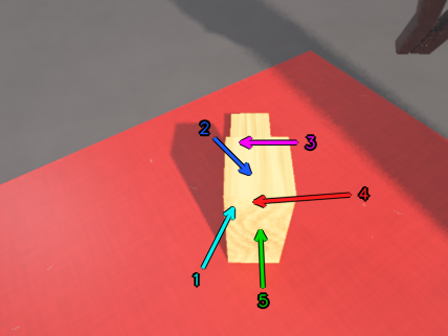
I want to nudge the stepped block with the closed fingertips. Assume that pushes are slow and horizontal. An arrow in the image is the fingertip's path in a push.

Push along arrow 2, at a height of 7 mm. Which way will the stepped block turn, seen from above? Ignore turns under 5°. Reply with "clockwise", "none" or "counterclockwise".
clockwise
